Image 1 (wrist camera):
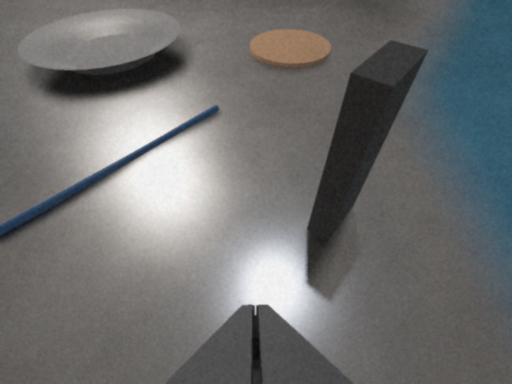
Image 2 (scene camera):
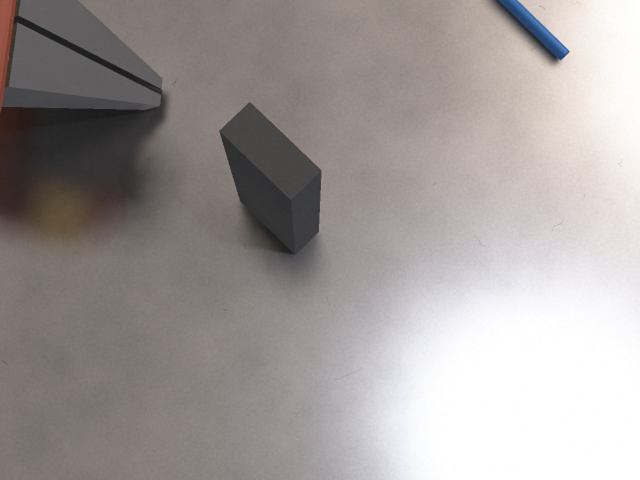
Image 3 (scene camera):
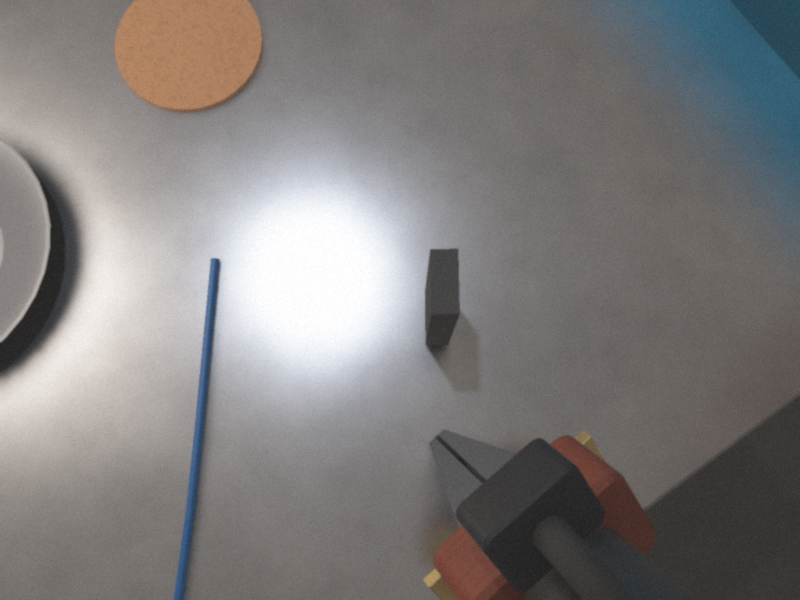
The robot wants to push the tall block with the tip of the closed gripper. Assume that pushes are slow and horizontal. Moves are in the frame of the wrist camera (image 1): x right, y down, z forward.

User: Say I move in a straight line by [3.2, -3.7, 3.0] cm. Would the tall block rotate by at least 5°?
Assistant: Yes.
